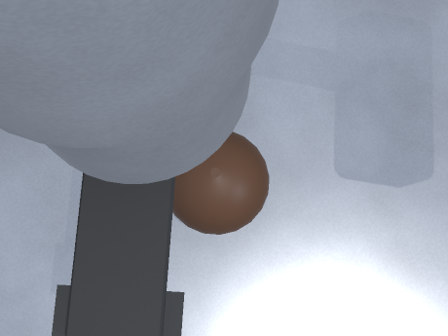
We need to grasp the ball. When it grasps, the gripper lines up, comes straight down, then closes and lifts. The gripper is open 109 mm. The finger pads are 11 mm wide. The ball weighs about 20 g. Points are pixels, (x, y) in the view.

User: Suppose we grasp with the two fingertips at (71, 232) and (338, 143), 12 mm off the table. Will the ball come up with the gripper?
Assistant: Yes
